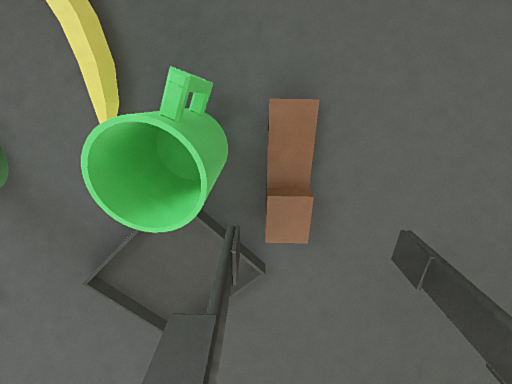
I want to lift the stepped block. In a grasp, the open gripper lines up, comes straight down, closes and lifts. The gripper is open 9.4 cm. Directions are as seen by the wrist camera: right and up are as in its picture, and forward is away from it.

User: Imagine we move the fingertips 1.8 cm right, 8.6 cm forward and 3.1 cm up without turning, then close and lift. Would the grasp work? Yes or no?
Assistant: Yes
